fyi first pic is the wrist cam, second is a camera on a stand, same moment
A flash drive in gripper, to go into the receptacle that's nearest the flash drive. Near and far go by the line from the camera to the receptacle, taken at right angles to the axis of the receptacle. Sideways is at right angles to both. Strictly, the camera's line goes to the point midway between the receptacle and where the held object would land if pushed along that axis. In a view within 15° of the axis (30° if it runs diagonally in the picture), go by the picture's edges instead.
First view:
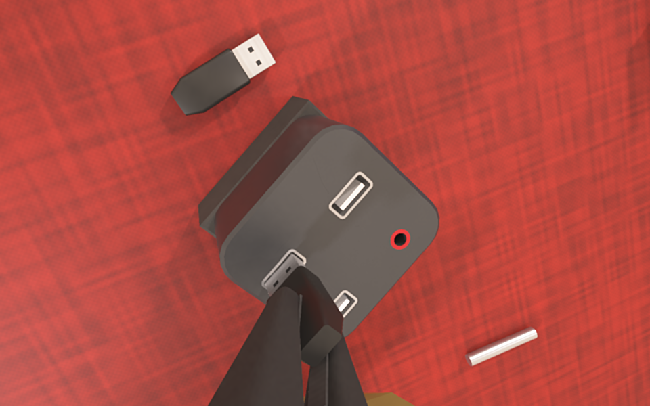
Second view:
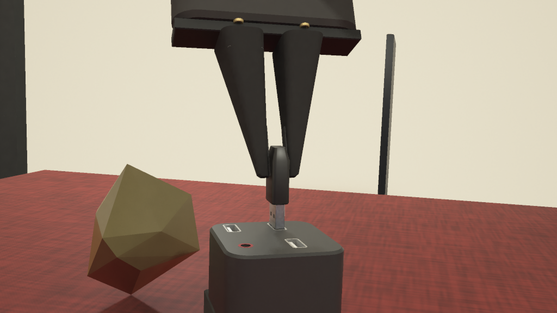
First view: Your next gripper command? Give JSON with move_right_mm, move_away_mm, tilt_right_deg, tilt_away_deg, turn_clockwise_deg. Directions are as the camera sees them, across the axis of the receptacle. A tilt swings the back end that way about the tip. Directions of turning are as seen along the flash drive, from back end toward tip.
{"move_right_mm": 0.1, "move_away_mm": -0.1, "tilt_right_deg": 0, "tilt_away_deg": -1, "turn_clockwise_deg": -1}

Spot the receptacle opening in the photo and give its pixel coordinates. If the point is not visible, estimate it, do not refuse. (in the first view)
(283,272)

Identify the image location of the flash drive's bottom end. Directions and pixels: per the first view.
(283,272)

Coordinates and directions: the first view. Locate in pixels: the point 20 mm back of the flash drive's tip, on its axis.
(299,305)

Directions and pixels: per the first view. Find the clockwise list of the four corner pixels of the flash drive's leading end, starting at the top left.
(292,253), (303,261), (275,292), (264,283)

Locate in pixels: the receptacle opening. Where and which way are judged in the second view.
(276,226)

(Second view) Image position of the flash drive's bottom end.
(276,226)

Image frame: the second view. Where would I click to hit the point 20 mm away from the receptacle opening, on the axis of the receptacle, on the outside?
(278,185)

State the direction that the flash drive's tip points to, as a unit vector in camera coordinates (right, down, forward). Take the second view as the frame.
[-0.02, 0.99, 0.12]

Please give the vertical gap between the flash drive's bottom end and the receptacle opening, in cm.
0.02

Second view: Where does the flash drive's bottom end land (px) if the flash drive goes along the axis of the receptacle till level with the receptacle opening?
(276,226)

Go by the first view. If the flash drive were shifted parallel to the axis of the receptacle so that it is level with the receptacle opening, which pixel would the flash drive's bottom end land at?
(283,272)
